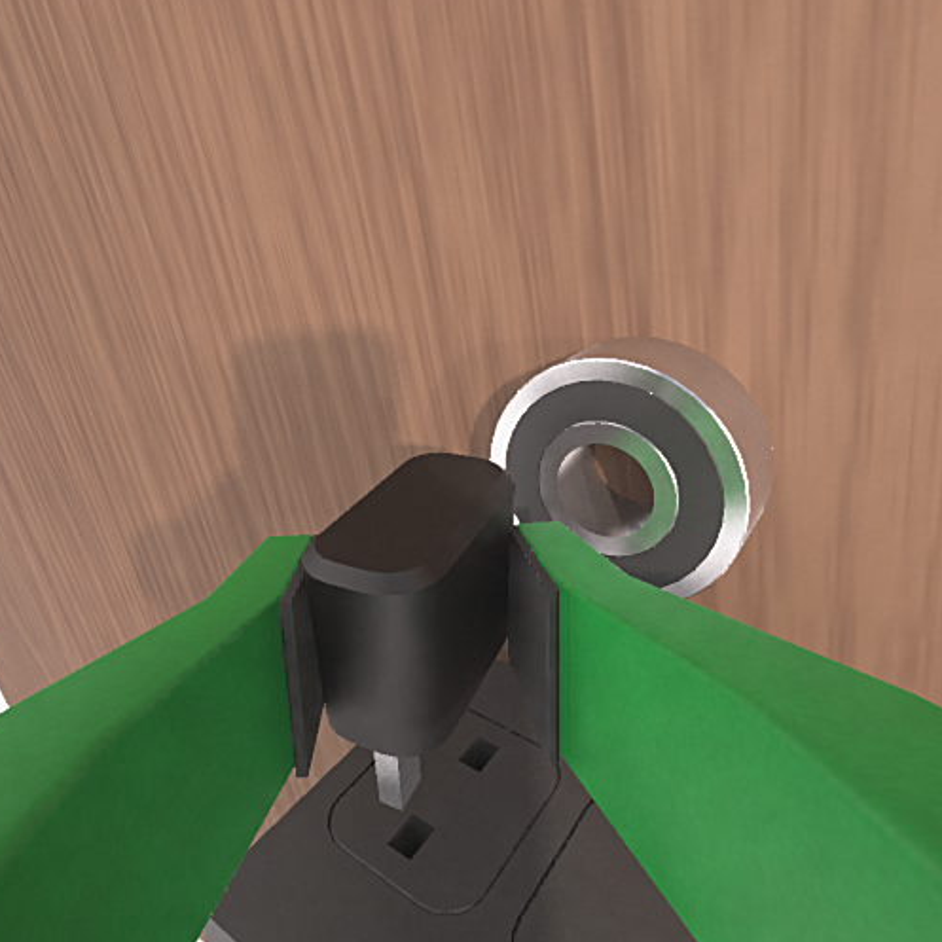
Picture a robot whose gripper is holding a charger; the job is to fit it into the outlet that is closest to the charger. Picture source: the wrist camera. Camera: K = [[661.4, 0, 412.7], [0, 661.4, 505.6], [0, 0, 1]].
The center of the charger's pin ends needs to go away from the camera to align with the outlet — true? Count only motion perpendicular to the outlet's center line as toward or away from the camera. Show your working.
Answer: Tip at [431, 742], outlet at [447, 792]
Gap along the axis ≈ 16.4 mm
Pushed straight in, it lands at [433, 805]
Its miss has a component of 13.1 px toward the camera
Scale that way ≈ 4.67 px/mm
Offset = 13.1 / 4.67 = 2.8 mm
Answer: yes

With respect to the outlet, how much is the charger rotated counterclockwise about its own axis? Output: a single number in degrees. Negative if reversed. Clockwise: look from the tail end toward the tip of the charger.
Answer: 10

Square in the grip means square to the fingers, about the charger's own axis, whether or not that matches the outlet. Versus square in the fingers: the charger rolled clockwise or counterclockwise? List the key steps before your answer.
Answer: Across its tip, its midline runs from [420, 738] to [441, 746]
Square in the fingers, that would run from [419, 743] to [442, 741]
So it's rolled about 29° clockwise
Answer: clockwise

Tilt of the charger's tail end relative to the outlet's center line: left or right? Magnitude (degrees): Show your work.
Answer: Tip at [431, 742]
30 mm back along its center line: [422, 601]
If it were straight, that would be at [425, 600]
The difference has a component of 2.6 px left
At about 6.65 px/mm, that's 2.6 / 6.65 = 0.4 mm
Its tail end leans asin(0.4 / 30) = 1° that way, so its tip points right
Answer: 1° left

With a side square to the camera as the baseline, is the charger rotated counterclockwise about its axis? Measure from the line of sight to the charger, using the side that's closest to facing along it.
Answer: no

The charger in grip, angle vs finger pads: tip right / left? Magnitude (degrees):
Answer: 1° right

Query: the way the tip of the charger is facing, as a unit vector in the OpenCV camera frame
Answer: [0.06, 0.88, 0.48]

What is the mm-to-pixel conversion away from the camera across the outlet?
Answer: 4.6

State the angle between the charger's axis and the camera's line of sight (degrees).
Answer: 42
